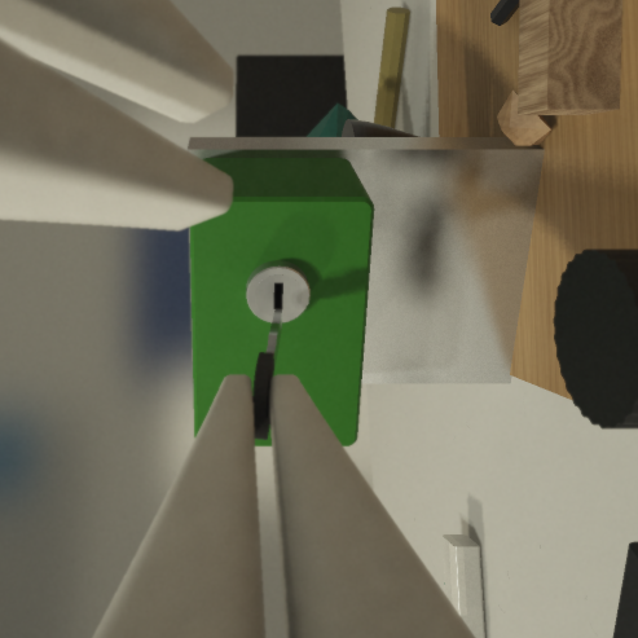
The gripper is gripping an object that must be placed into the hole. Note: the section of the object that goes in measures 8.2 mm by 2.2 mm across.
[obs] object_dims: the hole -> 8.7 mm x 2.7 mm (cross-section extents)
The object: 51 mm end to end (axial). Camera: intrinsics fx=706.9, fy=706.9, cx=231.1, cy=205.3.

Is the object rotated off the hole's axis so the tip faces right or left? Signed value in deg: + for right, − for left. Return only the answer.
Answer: 9
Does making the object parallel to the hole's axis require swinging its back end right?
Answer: Yes
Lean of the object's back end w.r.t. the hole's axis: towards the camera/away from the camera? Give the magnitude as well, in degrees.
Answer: 2° towards
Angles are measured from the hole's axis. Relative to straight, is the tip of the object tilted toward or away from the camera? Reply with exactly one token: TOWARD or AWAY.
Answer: AWAY
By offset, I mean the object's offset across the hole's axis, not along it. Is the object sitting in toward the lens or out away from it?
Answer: out
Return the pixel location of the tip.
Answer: [279, 312]
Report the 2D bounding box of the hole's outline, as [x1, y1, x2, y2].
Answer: [273, 282, 283, 308]
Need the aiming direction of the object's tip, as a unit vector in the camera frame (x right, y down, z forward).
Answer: [0.15, -0.32, 0.93]
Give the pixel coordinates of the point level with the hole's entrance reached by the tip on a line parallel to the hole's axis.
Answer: [277, 302]
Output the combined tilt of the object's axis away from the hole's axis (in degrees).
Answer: 9
